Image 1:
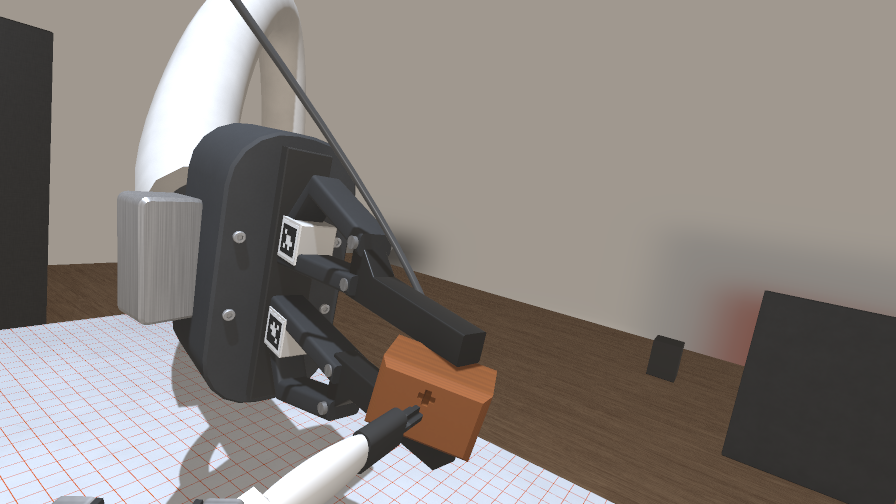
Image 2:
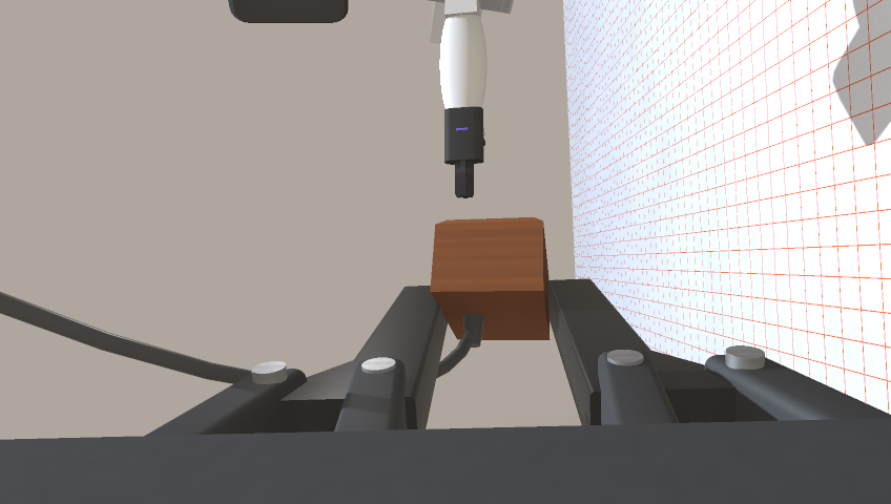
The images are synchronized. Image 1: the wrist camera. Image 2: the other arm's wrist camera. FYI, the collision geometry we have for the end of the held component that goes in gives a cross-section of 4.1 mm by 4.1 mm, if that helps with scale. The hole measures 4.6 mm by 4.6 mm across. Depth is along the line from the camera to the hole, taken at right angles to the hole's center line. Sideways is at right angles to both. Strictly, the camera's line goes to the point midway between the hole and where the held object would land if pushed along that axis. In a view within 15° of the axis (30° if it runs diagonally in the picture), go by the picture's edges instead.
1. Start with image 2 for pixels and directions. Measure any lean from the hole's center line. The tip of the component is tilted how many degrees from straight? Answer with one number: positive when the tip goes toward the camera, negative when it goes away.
-20.3°
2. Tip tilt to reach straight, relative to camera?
20.3° toward the camera.
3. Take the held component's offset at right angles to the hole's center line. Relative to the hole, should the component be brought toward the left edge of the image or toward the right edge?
It should be brought toward the right edge.
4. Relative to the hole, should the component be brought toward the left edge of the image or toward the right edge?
It should be brought toward the right edge.
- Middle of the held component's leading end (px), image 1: [416, 412]
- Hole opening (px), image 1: [426, 398]
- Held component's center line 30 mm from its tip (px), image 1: [318, 480]
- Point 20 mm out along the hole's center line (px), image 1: [405, 446]
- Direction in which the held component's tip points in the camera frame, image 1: [0.49, -0.08, 0.87]
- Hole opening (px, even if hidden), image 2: [477, 246]
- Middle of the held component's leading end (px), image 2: [464, 197]
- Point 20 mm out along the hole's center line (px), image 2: [480, 167]
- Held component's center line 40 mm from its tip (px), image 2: [462, 23]
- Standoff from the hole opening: 12.0 mm
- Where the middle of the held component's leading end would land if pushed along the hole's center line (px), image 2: [461, 245]
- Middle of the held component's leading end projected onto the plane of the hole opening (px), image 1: [428, 386]
